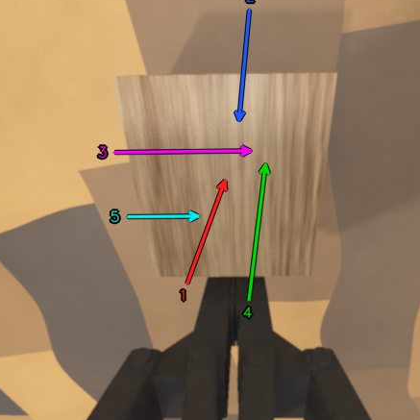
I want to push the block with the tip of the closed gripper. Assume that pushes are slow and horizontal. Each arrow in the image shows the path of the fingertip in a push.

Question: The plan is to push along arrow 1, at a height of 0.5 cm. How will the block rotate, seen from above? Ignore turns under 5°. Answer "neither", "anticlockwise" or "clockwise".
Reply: neither
